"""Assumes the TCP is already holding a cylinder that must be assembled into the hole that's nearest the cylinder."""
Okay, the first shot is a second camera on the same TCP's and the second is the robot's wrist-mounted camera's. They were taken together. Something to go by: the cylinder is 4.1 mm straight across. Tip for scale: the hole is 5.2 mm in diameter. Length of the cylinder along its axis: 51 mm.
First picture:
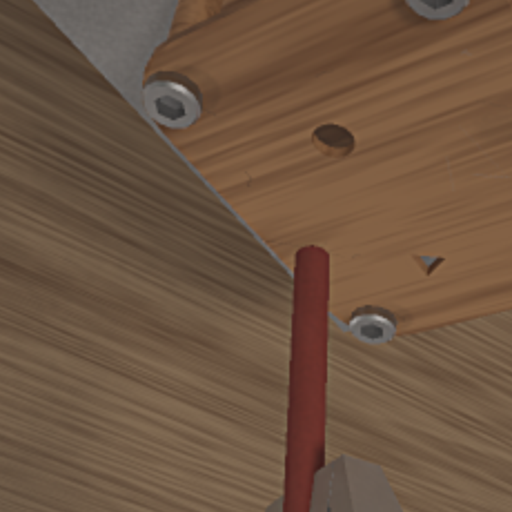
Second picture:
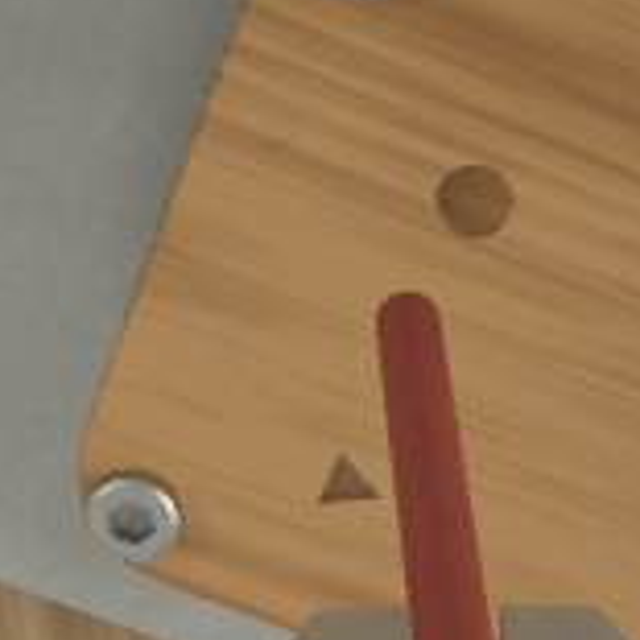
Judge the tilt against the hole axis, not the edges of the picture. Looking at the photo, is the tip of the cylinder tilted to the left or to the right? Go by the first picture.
To the left.
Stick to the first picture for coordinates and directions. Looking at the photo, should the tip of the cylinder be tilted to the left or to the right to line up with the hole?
To the right.
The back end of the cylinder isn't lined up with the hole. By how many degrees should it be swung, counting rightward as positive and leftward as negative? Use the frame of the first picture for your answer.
-7°
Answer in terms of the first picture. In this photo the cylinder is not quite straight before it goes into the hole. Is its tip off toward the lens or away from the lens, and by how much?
Away from the lens, 4°
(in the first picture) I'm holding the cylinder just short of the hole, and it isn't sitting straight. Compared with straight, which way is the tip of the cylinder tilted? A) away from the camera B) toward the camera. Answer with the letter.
A
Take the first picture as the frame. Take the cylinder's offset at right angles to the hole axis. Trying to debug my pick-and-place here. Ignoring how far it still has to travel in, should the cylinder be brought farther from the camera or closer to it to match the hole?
Closer
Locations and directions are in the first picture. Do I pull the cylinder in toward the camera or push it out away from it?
Pull it in toward the camera, 4 mm.
